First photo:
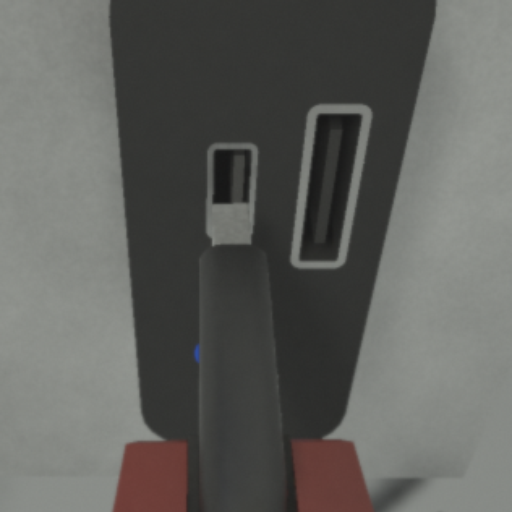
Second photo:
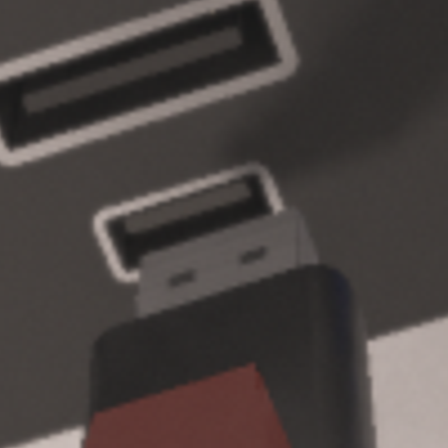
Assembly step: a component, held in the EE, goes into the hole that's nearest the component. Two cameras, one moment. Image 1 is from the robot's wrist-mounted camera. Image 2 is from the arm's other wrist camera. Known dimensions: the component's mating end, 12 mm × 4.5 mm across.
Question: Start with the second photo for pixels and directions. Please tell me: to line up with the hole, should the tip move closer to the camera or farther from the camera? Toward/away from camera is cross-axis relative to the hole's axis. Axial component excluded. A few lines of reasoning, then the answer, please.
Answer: The second photo: tip at (228,256), hole at (190,222)
The first photo: tip at (229,244), hole at (231,193)
Let g be the gap along the axis, d the offset away from the second photo's camera, and s the offset to the right in the second photo
s ≈ 2.8 mm
In the second photo it looks 2.3 mm out along the axis: 0.45 g + 0.89 d - 0.02 s = 2.3
In the first photo it looks 6.1 mm out along the axis: 0.54 g - 0.35 d + 0.76 s = 6.1
Solving: g = 6.8 mm, d = -0.8 mm
=> farther
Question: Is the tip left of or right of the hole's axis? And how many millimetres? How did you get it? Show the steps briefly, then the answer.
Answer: Tip at (228,256), hole at (190,222)
Gap along the axis ≈ 6.7 mm
Pushed straight in, it lands at (229,214)
Its miss has a component of 38.4 px right
Scale that way ≈ 13.47 px/mm
Offset = 38.4 / 13.47 = 2.9 mm
=> 2.9 mm right
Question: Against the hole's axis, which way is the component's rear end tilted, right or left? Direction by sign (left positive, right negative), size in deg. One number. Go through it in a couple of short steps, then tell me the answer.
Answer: Tip at (228,256)
10 mm back along its center line: (228,324)
If it were straight, that would be at (228,324)
The difference has a component of 0.2 px left
At about 14.7 px/mm, that's 0.2 / 14.7 = 0.0 mm
Its rear end leans asin(0.0 / 10) = 0° that way
=> 0
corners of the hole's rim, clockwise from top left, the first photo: (213,148), (252,148), (247,233), (211,233)
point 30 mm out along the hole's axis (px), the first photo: (237,354)
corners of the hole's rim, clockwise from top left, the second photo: (101,220), (258,170), (279,225), (124,273)
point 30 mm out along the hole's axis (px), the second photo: (182,438)
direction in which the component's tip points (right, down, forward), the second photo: [0.00, -0.49, 0.87]
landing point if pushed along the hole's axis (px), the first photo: (228,213)
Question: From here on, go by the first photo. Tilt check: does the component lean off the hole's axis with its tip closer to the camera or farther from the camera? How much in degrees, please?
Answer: 0 degrees
